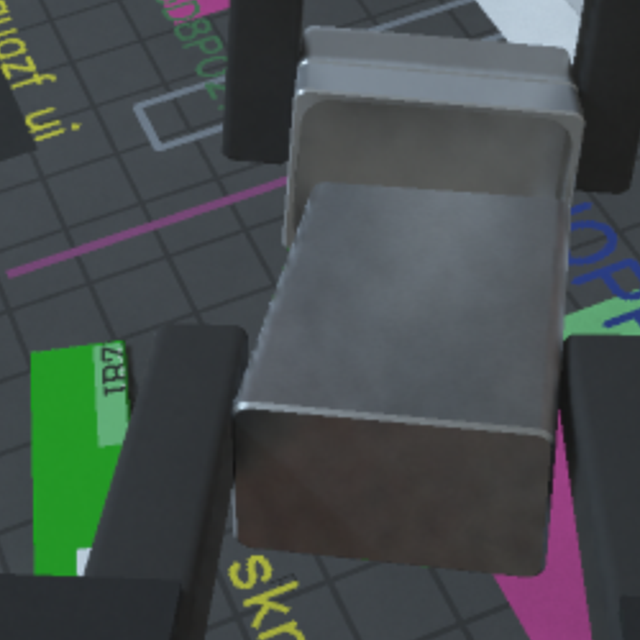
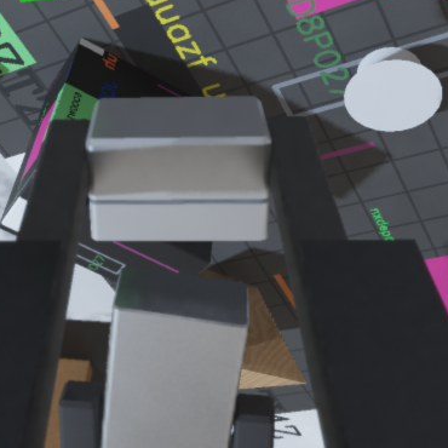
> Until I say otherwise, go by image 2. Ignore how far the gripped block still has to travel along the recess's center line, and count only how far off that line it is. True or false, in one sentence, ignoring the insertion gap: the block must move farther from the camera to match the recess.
True, it must move farther from the camera.
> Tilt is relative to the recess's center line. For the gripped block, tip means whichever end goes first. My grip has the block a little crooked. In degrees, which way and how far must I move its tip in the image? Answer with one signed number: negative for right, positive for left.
7°
